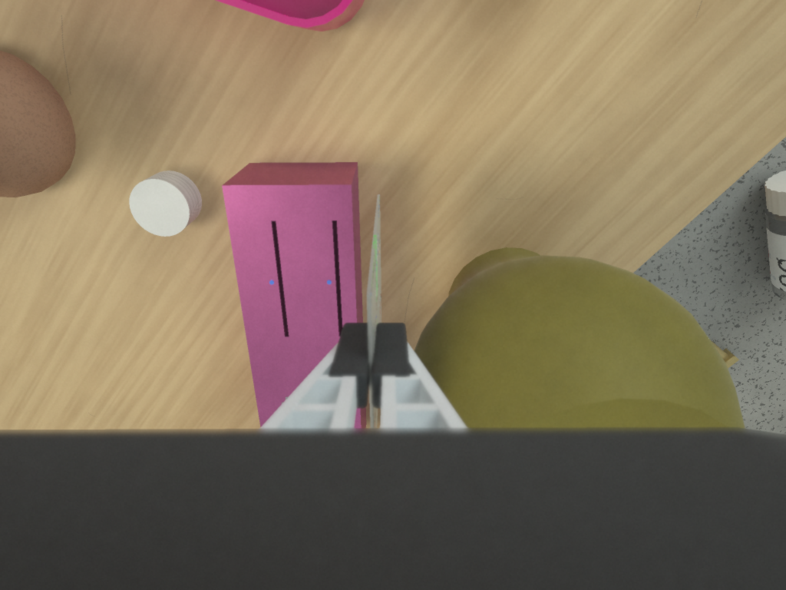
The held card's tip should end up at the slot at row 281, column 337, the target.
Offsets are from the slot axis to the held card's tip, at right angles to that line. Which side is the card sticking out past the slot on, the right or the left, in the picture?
right
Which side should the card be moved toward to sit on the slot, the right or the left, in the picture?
left
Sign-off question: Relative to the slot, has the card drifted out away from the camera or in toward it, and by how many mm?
In toward the camera, 16.1 mm
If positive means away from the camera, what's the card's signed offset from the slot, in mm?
-16.1 mm
